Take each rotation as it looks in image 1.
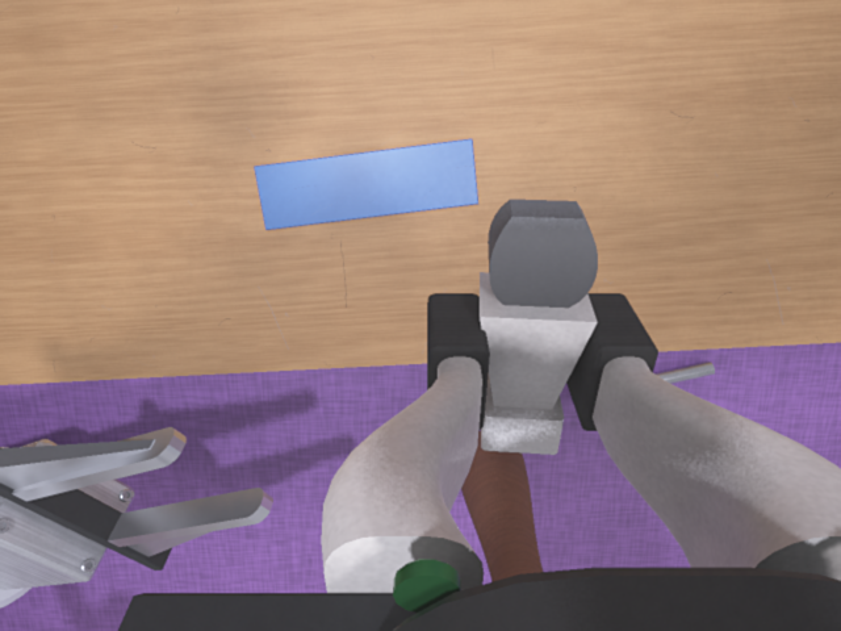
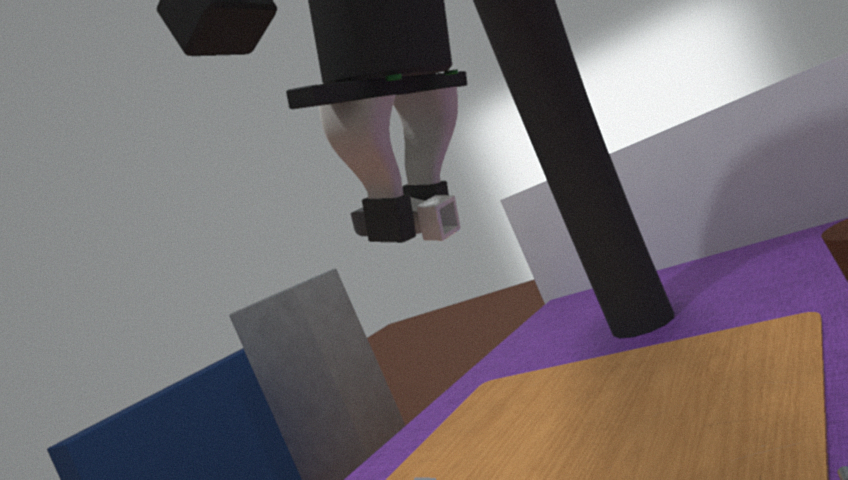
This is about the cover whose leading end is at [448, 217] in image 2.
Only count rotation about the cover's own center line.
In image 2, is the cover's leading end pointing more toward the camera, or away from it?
toward

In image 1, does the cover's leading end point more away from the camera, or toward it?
away

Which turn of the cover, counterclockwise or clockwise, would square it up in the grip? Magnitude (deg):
counterclockwise, 5°

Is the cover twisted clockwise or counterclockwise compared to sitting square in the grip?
clockwise
